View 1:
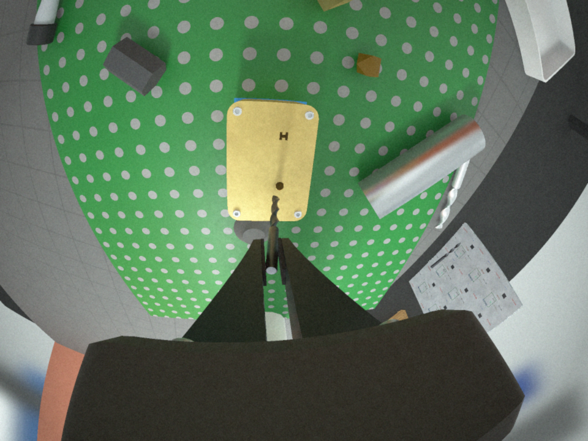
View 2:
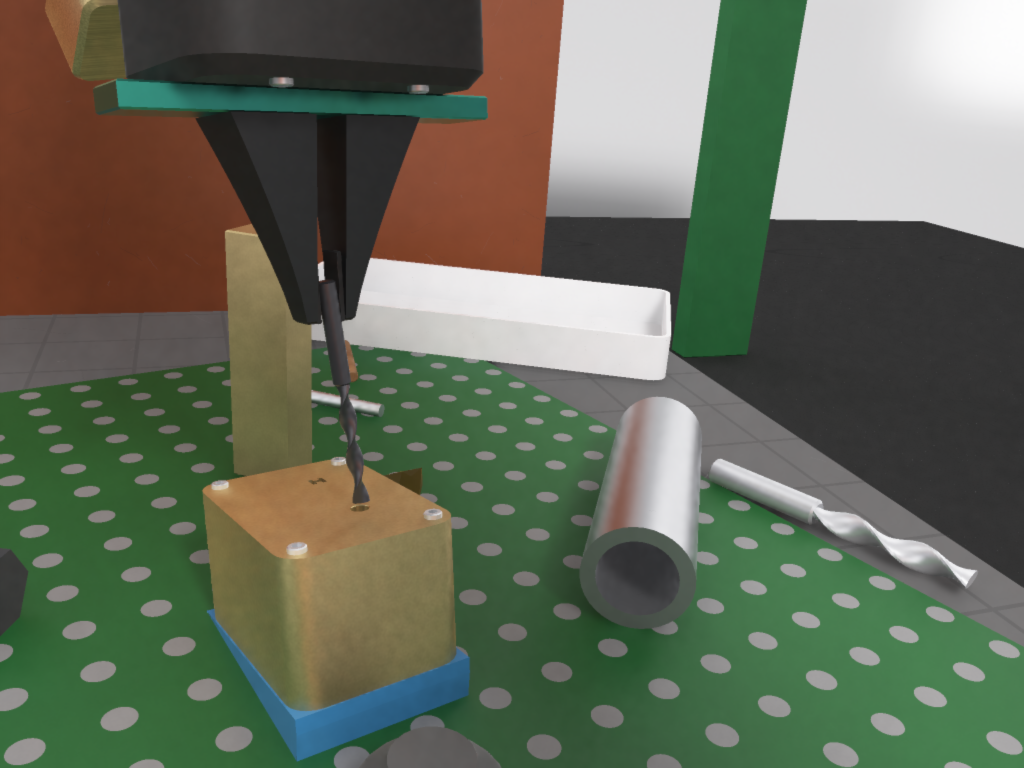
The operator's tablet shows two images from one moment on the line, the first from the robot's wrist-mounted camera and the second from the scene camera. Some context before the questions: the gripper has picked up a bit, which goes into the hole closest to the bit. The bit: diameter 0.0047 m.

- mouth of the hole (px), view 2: (359, 508)
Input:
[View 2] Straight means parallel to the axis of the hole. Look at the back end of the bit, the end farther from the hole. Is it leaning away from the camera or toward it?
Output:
Toward it
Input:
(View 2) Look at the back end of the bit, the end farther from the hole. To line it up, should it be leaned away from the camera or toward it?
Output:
Away
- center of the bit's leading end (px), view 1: (276, 197)
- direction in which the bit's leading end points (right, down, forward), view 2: [0.10, 0.95, 0.28]
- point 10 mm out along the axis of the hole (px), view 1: (281, 193)
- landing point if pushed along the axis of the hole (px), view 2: (362, 515)
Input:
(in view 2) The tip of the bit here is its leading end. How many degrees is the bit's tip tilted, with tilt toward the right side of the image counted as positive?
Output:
5.2°
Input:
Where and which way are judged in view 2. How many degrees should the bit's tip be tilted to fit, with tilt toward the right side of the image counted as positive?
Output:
-5.2°
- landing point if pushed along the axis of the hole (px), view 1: (275, 194)
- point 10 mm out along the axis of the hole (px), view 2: (357, 473)
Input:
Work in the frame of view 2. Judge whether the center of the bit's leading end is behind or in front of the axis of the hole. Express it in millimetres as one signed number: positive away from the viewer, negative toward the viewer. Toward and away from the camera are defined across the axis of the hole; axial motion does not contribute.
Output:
-6.1
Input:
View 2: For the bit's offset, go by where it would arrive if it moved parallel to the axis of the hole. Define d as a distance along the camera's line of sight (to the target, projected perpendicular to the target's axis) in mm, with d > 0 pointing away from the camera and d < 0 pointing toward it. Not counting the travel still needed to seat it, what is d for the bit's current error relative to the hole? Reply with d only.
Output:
-6.1
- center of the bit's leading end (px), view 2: (361, 501)
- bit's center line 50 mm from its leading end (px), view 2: (331, 319)
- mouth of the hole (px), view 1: (279, 186)
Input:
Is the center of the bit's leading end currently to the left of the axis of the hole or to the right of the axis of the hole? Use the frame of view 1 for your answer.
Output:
left
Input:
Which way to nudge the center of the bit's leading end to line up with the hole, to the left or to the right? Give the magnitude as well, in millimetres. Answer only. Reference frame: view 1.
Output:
right, 3.3 mm
